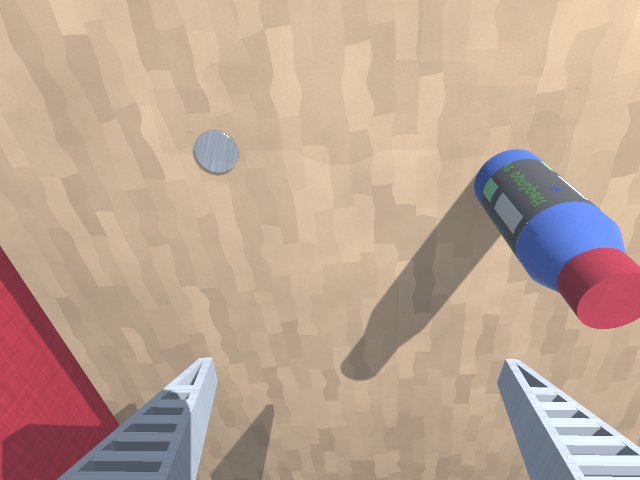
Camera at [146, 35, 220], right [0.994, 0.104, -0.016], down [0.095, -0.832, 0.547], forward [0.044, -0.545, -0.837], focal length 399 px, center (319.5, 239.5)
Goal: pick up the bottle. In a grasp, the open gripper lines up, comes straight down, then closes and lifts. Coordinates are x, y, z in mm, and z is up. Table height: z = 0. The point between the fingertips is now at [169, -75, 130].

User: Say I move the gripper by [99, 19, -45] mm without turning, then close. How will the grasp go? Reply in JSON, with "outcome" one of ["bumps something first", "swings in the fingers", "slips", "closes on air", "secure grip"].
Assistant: {"outcome": "secure grip"}

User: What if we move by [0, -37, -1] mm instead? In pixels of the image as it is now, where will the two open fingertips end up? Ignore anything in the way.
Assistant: [218, 429] and [465, 431]

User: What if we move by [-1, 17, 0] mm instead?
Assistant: [211, 334] and [518, 335]
